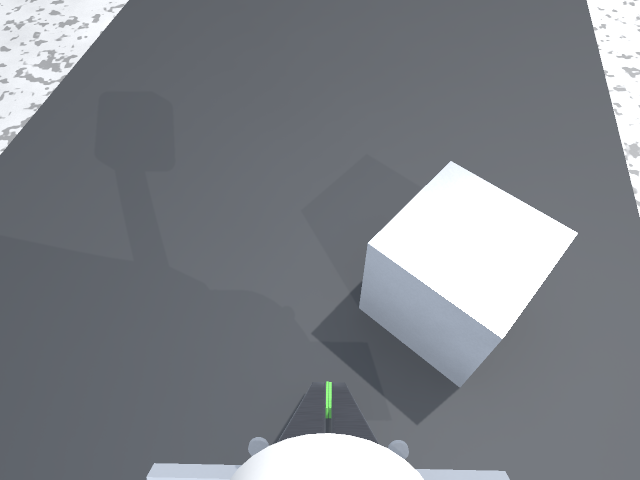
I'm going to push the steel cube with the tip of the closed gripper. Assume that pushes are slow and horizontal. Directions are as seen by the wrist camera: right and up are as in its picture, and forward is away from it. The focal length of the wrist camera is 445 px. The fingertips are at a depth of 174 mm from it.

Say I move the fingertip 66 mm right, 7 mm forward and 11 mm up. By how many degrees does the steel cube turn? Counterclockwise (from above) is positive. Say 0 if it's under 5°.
29
